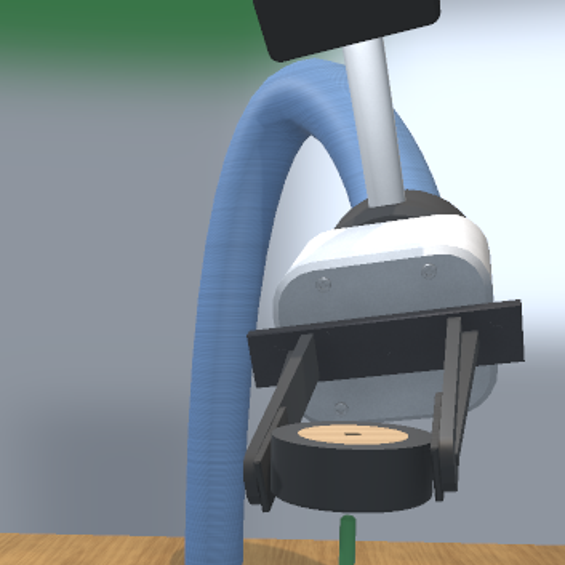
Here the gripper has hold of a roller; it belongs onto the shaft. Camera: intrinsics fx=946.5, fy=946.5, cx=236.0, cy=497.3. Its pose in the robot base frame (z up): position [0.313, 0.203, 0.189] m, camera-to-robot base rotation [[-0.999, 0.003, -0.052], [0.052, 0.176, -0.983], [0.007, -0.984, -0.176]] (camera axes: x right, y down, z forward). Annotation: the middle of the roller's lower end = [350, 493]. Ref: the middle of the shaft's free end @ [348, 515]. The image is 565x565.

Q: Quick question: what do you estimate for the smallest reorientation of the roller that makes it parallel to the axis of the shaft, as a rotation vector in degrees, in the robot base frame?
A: [4, 0, 0]

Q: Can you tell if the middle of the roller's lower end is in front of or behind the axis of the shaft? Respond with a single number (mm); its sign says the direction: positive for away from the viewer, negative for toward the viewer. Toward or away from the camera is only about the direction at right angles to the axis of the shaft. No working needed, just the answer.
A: -4.7

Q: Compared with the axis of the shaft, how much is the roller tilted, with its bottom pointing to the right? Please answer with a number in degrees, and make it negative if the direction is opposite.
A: -1

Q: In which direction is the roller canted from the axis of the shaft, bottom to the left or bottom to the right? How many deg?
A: 1 degree left

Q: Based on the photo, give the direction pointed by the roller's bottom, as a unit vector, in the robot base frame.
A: [0.00, -0.07, -1.00]

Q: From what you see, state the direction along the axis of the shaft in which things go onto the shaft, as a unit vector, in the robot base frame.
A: [0.00, 0.00, -1.00]

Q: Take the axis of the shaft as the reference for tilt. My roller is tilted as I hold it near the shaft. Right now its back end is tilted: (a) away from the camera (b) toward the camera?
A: b
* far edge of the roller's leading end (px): [350, 476]
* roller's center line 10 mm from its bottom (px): [352, 453]
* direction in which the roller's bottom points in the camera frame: [-0.01, 0.97, 0.24]
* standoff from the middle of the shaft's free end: 6.5 mm
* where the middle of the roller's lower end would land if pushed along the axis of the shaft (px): [349, 519]
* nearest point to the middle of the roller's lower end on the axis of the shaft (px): [348, 490]
